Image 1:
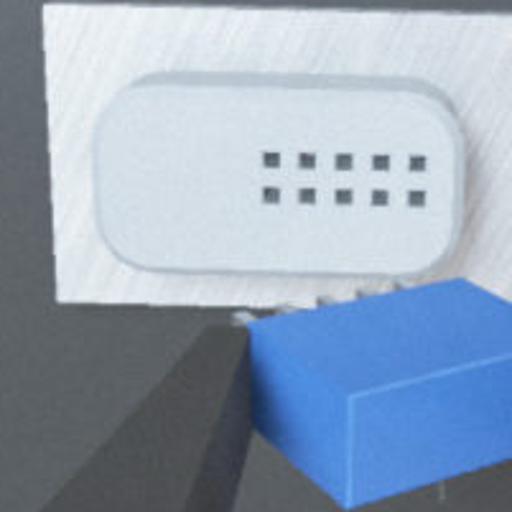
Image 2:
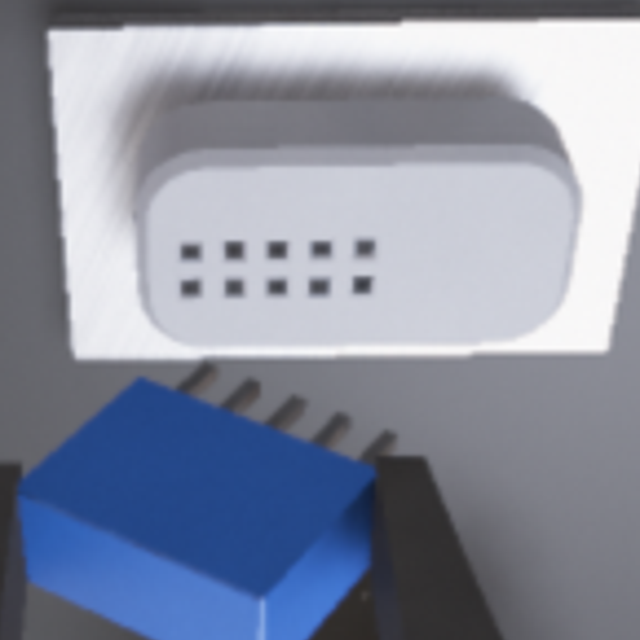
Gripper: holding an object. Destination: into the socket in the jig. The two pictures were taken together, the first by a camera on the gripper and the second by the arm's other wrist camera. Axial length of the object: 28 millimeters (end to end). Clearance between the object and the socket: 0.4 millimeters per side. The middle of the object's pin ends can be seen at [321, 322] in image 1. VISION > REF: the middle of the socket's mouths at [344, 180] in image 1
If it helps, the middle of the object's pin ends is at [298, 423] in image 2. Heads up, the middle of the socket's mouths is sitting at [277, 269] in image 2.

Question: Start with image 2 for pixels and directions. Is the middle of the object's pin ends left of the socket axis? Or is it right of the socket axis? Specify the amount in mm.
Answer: right, 0.8 mm

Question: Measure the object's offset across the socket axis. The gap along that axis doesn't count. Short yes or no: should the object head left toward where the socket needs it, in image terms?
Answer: Yes

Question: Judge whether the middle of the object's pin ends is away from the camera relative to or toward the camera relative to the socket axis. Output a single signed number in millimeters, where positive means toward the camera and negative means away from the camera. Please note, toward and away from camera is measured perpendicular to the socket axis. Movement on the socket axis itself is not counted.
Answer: 5.9

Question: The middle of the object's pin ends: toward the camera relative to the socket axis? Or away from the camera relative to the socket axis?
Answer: toward

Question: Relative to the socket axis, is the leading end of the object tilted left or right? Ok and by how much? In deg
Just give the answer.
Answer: right, 34°

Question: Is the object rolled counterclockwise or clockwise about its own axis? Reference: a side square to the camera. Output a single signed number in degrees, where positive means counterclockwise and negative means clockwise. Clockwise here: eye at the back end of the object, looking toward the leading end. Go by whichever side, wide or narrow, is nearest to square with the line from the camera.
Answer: 32
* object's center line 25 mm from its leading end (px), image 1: [451, 407]
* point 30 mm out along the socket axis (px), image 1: [328, 250]
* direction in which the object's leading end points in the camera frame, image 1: [-0.55, -0.22, 0.80]
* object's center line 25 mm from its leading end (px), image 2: [153, 569]
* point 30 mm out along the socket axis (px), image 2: [290, 425]
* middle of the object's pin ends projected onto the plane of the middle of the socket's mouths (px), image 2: [279, 225]
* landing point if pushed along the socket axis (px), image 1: [342, 221]

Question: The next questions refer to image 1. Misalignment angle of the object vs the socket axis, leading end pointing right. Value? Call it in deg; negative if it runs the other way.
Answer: -33

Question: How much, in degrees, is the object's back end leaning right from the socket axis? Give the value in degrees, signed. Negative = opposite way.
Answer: 33
